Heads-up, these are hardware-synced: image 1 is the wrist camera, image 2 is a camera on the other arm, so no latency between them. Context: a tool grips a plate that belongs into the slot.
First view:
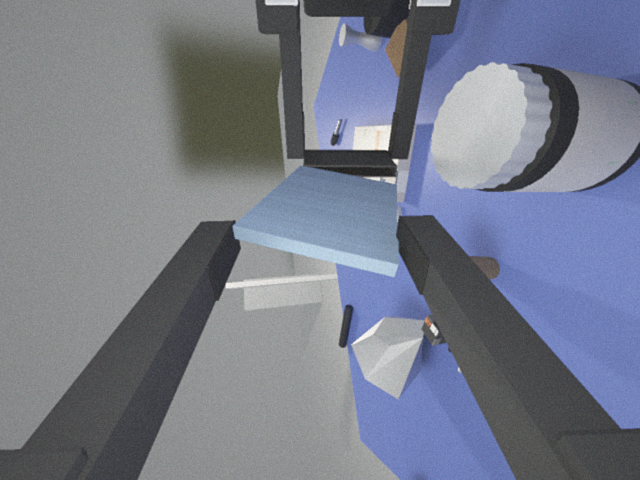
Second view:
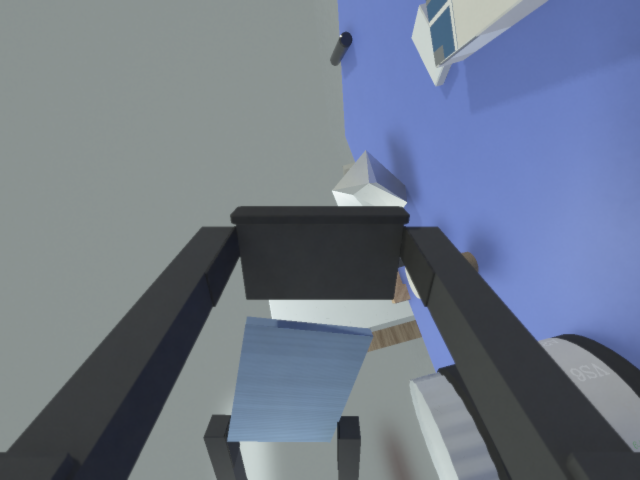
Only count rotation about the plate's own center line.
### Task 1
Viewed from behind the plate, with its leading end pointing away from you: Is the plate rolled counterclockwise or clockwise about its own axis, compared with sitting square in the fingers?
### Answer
Clockwise
